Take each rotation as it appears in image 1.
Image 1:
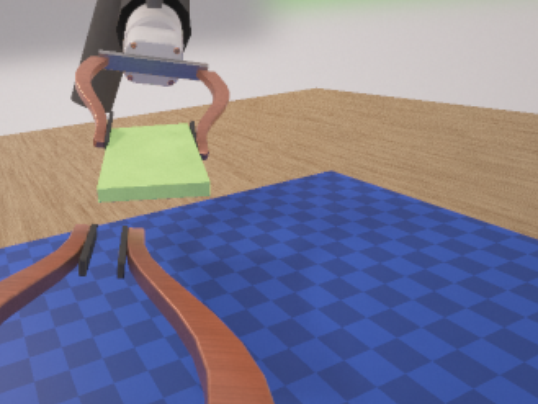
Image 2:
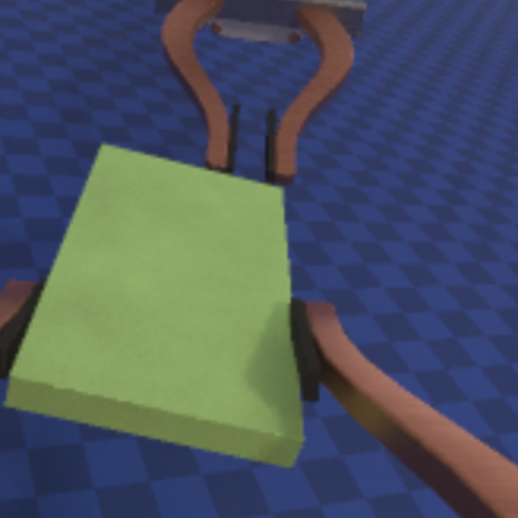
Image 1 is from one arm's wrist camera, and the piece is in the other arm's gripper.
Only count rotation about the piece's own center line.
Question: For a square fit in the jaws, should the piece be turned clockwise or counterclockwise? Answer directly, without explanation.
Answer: clockwise
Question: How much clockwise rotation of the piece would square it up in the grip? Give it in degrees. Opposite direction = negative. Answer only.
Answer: 11
